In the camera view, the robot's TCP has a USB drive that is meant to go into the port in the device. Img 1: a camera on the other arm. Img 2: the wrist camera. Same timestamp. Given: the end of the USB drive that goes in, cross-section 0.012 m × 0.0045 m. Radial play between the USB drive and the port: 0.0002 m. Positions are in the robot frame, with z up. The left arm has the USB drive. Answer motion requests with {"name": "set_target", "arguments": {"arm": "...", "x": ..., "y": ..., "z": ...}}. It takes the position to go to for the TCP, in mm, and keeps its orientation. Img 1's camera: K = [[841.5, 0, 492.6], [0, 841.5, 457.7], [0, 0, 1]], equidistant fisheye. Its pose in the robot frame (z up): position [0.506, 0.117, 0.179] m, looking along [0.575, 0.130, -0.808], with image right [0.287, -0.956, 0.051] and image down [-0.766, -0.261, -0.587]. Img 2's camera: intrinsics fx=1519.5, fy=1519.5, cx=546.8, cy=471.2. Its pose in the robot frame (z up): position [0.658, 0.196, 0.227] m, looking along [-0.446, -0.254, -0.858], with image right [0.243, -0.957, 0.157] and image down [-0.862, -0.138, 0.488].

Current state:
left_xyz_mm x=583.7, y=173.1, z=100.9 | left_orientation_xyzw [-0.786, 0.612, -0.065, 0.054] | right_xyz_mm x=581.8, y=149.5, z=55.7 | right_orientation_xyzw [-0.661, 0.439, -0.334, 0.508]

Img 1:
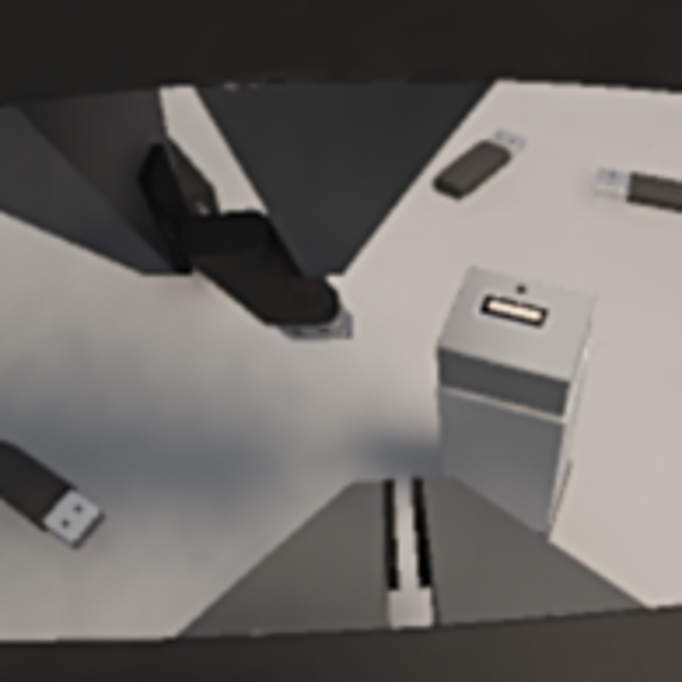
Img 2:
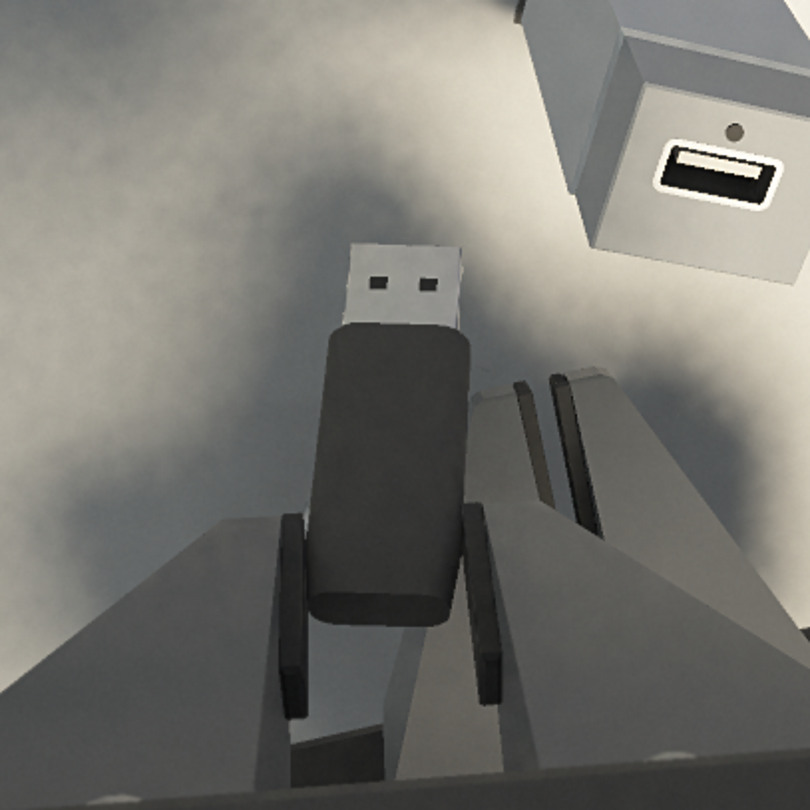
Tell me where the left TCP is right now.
x=583.7, y=173.1, z=100.9
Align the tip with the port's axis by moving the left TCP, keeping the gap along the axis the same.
{"name": "set_target", "arguments": {"arm": "left", "x": 599.1, "y": 141.4, "z": 103.2}}
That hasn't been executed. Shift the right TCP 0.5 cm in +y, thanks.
{"name": "set_target", "arguments": {"arm": "right", "x": 581.8, "y": 154.5, "z": 55.7}}
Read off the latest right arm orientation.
[-0.661, 0.439, -0.334, 0.508]
